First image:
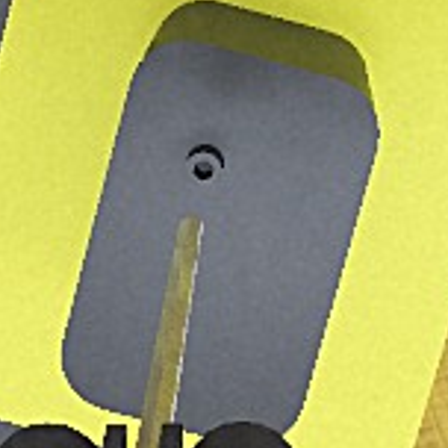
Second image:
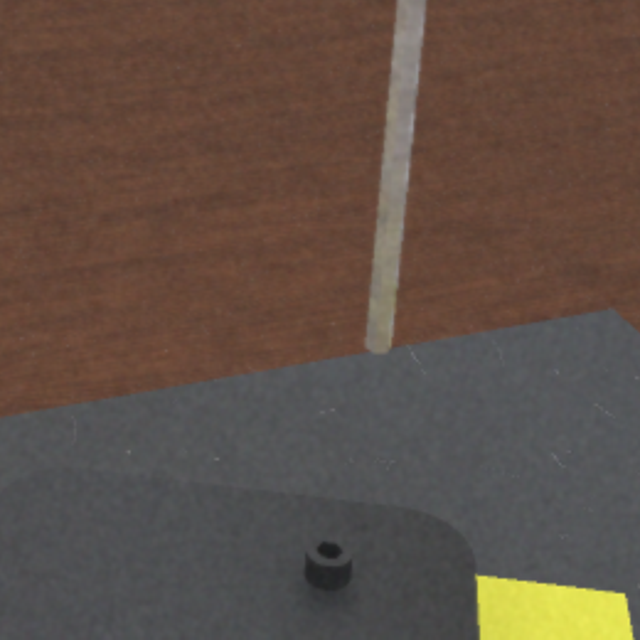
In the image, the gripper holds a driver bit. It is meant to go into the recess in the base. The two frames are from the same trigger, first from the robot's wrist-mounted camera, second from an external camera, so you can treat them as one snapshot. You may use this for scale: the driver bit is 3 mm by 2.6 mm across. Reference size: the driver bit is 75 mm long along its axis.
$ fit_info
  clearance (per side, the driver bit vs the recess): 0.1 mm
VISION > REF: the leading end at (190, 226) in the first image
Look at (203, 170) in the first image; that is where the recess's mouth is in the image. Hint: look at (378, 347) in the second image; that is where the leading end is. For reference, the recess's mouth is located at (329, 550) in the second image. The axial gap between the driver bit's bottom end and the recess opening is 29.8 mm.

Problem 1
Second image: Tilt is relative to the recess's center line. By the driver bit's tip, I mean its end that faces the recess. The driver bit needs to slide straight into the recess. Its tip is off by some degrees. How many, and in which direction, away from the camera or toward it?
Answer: 1.6 degrees, away from the camera.
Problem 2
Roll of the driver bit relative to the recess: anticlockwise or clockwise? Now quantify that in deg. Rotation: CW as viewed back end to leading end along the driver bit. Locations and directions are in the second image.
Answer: Unclear from this view: probably between 8.0° clockwise and 26.0° anticlockwise. I'd look again from closer, or from another side.
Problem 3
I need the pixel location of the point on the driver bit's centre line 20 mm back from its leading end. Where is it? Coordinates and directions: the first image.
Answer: (178, 300)
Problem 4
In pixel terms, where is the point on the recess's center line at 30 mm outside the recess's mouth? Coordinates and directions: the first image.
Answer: (182, 252)
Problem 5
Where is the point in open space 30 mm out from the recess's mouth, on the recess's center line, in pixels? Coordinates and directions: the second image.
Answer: (347, 342)
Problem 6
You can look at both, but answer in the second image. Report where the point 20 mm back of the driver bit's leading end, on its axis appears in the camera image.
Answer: (392, 195)
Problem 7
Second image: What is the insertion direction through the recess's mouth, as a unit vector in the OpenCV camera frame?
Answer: [-0.02, 0.92, 0.38]
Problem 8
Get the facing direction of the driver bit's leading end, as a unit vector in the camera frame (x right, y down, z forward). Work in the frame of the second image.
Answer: [-0.02, 0.91, 0.41]
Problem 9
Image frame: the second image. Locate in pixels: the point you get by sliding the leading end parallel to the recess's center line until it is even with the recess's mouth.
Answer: (358, 554)
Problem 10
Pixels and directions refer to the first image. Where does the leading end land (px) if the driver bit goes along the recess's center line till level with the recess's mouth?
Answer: (210, 149)
